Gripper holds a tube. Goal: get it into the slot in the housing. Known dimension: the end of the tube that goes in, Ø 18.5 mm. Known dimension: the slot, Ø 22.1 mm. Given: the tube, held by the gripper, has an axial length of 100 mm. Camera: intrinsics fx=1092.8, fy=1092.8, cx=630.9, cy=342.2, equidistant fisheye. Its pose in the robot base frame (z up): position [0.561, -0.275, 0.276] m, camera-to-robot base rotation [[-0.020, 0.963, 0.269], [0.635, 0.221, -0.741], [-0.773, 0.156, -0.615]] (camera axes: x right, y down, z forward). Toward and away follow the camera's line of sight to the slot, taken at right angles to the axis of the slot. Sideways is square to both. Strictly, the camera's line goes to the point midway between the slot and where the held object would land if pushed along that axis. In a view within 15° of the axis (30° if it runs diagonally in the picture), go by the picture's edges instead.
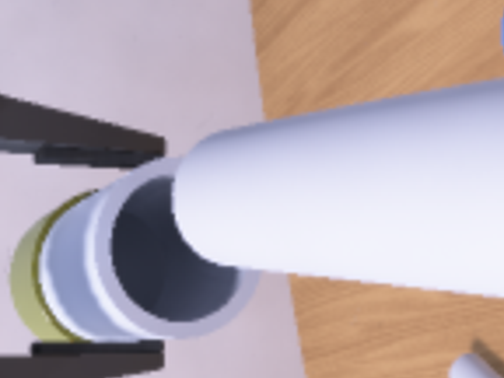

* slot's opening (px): (181, 247)
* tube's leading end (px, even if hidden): (234, 197)
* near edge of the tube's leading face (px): (179, 215)
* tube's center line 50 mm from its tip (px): (418, 190)
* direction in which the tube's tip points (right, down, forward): [-0.66, -0.10, 0.74]
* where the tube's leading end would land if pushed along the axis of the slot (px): (194, 212)
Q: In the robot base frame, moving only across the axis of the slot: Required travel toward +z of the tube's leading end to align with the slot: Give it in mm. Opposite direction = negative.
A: 2.8
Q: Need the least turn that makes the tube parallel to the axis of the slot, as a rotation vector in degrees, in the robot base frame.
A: [-1, 0, 6]
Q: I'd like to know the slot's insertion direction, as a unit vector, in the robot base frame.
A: [0.23, -0.97, 0.05]
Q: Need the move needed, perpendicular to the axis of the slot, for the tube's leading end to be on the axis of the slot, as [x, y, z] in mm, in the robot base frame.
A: [4.7, 1.2, 2.8]
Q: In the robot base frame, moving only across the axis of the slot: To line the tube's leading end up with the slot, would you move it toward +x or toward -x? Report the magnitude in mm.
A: +x, 4.7 mm
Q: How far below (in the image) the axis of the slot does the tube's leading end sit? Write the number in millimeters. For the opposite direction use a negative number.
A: -4.3
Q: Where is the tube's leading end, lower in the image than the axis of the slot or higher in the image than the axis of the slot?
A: higher
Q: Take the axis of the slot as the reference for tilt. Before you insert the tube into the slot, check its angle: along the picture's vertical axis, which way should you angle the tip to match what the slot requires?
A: Down
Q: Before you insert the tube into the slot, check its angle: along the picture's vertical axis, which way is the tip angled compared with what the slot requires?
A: Up
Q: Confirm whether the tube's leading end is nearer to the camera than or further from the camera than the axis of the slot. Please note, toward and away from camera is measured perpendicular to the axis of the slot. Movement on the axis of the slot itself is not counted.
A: further
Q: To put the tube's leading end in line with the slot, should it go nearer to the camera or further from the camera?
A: nearer
